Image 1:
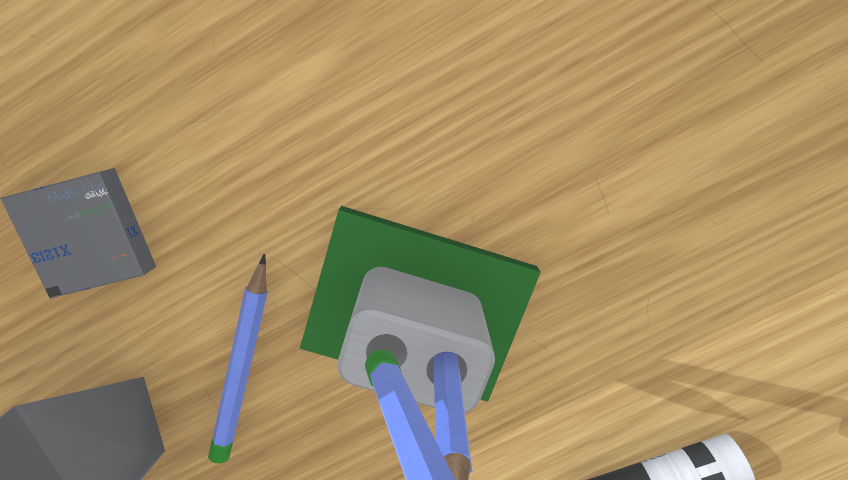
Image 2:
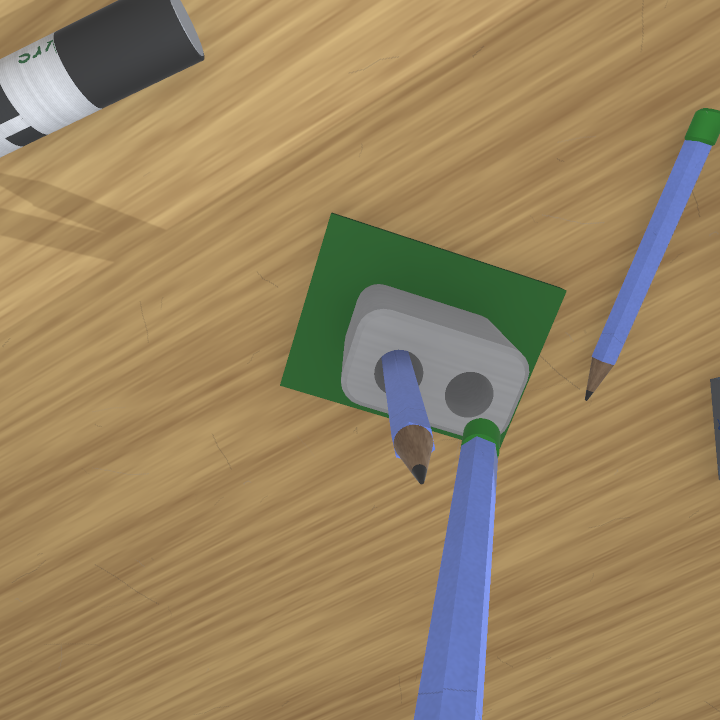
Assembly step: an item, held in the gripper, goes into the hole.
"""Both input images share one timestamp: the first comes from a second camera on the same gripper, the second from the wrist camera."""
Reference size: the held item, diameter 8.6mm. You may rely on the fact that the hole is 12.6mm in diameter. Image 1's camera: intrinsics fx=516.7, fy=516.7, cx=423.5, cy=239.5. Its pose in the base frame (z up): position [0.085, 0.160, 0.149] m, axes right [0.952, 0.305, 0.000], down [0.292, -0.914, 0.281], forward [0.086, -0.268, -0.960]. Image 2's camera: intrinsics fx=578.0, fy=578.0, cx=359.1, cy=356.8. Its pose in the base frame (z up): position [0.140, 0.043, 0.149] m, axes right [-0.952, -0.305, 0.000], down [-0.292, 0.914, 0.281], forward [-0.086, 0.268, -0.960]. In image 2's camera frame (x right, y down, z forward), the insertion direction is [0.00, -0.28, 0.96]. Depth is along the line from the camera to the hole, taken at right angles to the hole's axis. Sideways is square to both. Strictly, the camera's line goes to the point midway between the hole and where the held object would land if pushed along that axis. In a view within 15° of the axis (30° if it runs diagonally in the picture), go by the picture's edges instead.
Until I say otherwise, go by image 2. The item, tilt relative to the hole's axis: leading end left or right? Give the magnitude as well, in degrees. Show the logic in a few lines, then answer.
Leading end at (481, 432)
50 mm back along its center line: (464, 585)
If it were straight, that would be at (547, 563)
The difference has a component of 85.1 px left
At about 6.32 px/mm, that's 85.1 / 6.32 = 13.5 mm
Its tail end leans asin(13.5 / 50) = 16° that way, so its leading end points right
Final answer: 16 deg right
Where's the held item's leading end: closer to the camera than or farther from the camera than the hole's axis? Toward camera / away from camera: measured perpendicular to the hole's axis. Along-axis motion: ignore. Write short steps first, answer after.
Image 2: leading end at (481, 432), hole at (469, 394)
Image 1: leading end at (379, 362), hole at (386, 352)
Let g be the gap along the axis, d the offset away from image 2's camera, and s the offset to the right in image 2
s ≈ -1.4 mm
In image 2 it looks 9.2 mm out along the axis: 0.39 g + 0.92 d + 0.01 s = 9.2
In image 1 it looks 2.9 mm out along the axis: 0.48 g - 0.7 d + 0.52 s = 2.9
Solving: g = 13.7 mm, d = 4.2 mm
Final answer: Farther
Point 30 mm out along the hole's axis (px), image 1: (378, 412)
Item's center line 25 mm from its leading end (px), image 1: (397, 405)
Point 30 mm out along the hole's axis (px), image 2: (495, 444)
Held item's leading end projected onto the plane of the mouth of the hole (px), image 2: (471, 410)
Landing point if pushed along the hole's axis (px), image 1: (383, 339)
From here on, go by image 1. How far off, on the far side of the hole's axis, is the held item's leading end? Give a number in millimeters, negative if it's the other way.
-4.3
